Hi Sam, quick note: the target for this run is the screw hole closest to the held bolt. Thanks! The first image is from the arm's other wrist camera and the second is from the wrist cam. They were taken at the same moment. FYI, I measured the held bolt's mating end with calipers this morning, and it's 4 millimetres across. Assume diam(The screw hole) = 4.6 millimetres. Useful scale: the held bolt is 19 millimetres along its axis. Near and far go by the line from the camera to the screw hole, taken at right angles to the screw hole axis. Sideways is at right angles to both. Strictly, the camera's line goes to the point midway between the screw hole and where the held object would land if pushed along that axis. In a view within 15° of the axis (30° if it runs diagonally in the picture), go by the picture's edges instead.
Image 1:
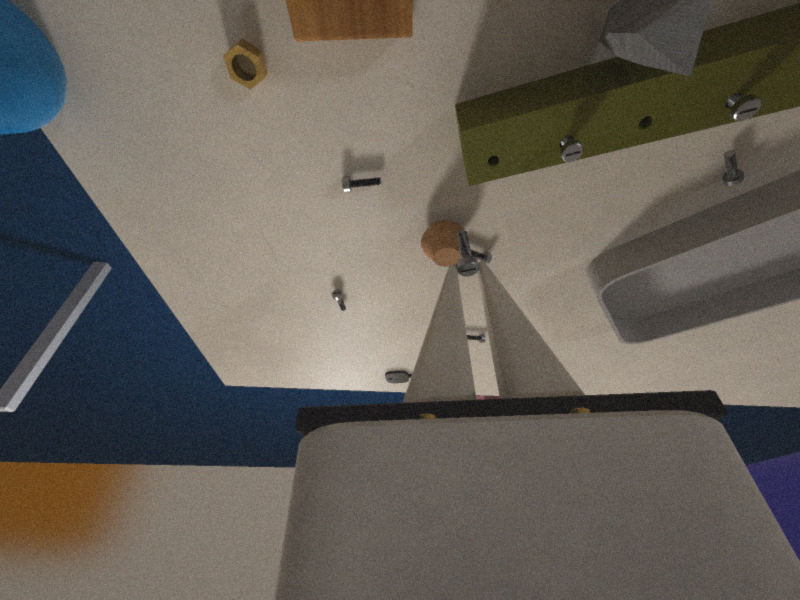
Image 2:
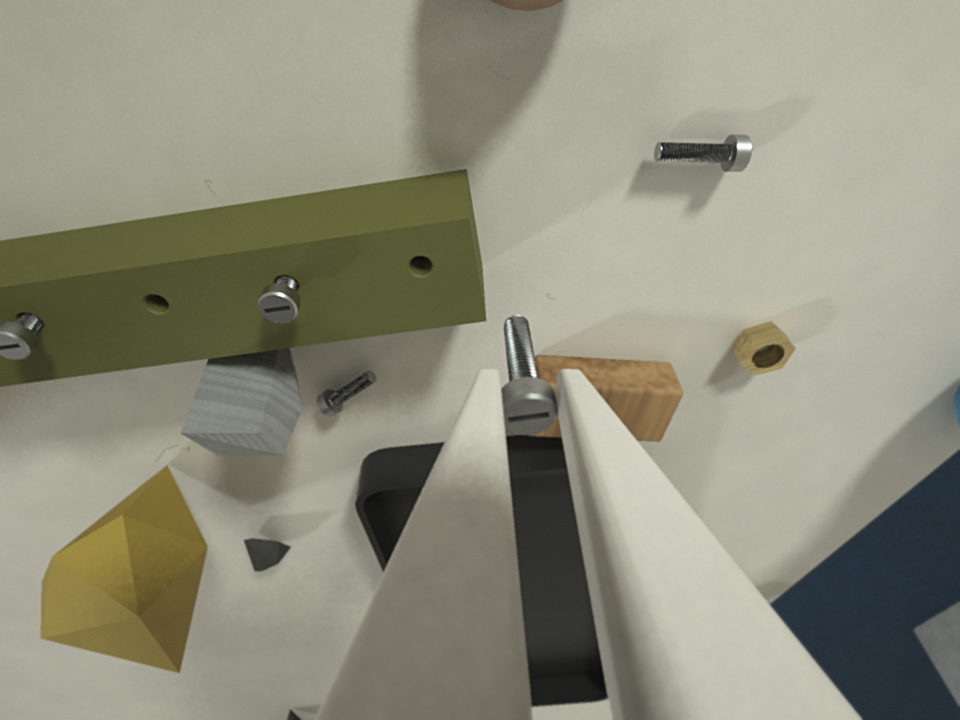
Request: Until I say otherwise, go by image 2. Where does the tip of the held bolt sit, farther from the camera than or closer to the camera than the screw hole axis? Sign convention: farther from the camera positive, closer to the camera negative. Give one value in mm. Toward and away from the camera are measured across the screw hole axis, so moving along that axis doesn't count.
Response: -9
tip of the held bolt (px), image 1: [462, 233]
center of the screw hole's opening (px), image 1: [493, 161]
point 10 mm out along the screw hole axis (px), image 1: [497, 174]
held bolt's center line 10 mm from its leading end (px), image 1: [465, 251]
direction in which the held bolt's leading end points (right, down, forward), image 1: [0.00, -0.80, 0.61]
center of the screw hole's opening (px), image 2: [420, 266]
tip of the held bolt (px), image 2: [516, 324]
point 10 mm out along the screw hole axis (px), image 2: [418, 294]
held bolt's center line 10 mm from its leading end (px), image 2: [522, 369]
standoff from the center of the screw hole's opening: 31 mm
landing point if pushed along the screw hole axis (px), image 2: [502, 224]
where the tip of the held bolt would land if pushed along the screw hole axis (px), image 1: [453, 184]
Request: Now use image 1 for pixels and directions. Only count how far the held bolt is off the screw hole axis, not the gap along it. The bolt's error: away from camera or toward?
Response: Away from the camera.
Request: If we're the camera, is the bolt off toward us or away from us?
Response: away from us
